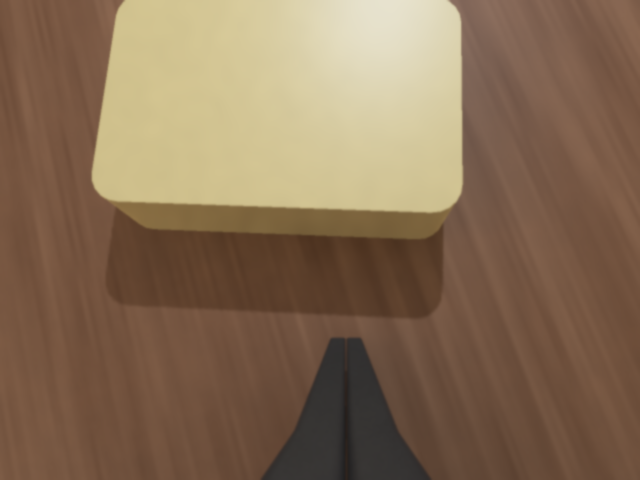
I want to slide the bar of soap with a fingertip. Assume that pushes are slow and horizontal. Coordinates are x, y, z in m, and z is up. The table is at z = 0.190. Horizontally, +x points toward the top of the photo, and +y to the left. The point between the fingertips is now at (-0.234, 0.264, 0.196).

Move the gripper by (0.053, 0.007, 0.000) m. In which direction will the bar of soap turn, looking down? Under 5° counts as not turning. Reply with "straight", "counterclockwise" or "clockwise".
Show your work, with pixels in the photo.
The push goes from (346, 347) to (315, 139).
In the photo, it goes mostly up.
The center of mass is at (285, 118). Projected to the push's height, it's at (287, 129).
The push's line passes right of the center of mass.
Pushing up, right of the center of mass, turns it counterclockwise.
Answer: counterclockwise
